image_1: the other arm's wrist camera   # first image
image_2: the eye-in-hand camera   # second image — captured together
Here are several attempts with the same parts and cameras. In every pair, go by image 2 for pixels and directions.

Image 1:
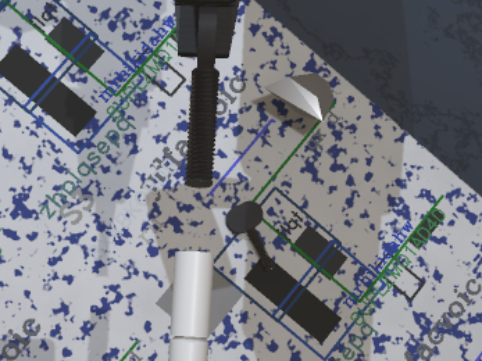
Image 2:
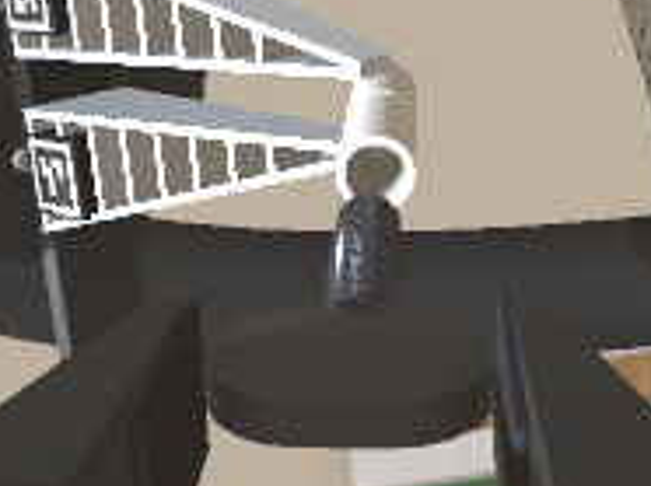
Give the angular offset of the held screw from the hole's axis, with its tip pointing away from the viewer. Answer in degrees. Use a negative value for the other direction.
0
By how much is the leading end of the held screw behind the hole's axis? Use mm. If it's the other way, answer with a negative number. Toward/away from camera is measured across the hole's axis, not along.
0.0

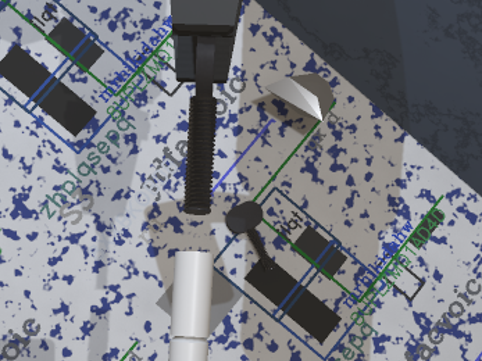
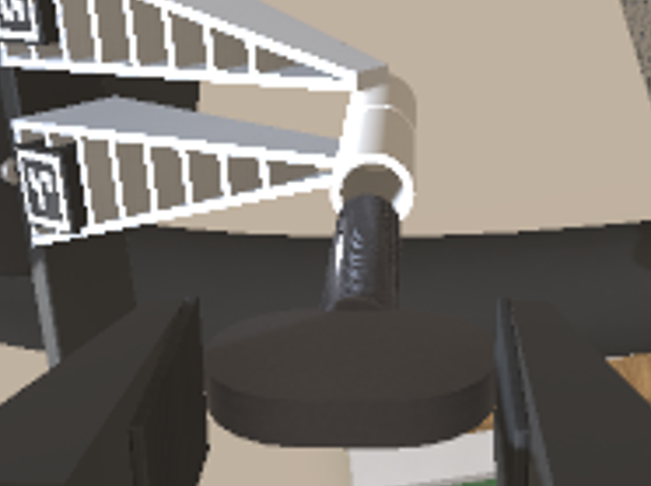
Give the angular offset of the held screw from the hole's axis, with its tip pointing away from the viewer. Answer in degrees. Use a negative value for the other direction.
0
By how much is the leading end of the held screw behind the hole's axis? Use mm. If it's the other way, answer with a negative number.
0.0

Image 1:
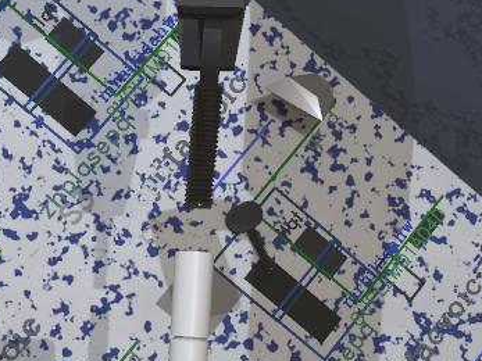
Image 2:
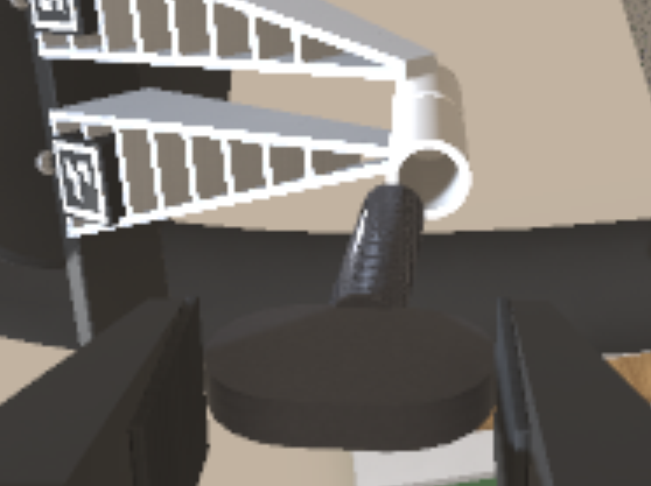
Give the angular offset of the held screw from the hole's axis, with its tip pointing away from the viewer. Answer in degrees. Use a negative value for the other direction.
-2
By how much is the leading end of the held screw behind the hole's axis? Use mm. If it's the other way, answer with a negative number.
+0.2

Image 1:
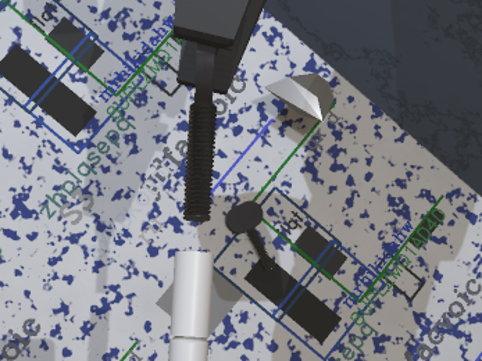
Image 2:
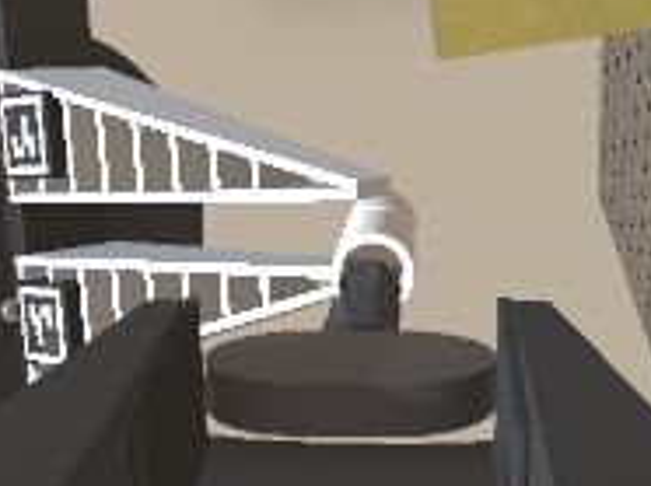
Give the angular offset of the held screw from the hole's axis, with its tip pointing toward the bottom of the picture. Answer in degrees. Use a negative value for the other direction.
0
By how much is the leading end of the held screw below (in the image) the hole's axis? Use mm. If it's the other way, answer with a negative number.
0.0

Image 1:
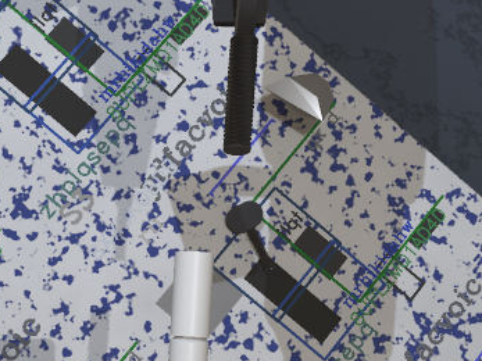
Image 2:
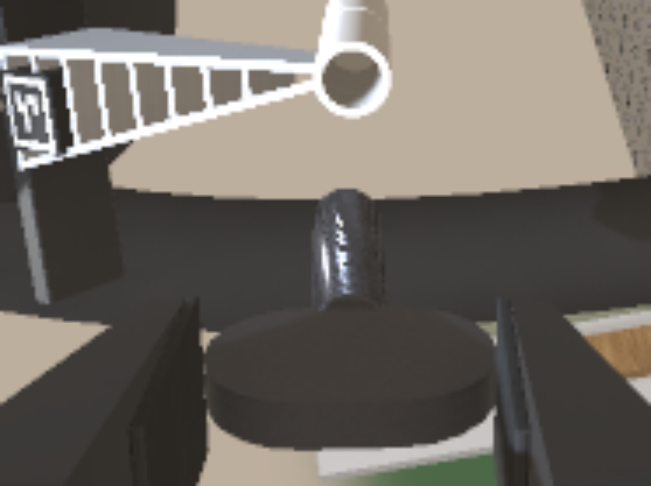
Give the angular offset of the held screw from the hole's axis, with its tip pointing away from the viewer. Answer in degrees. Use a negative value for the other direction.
0
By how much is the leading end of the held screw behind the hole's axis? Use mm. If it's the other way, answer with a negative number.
+9.8

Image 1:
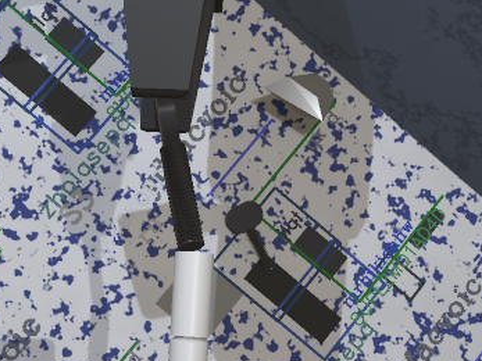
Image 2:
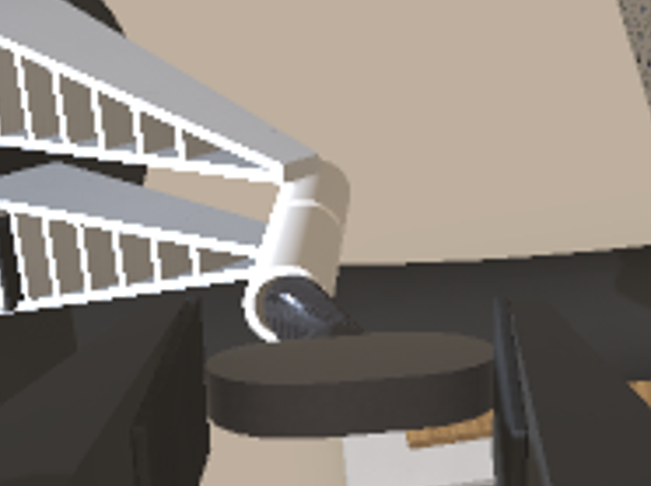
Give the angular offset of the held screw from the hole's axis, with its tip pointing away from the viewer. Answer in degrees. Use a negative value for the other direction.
+17
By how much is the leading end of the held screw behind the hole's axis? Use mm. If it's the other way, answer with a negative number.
-1.3
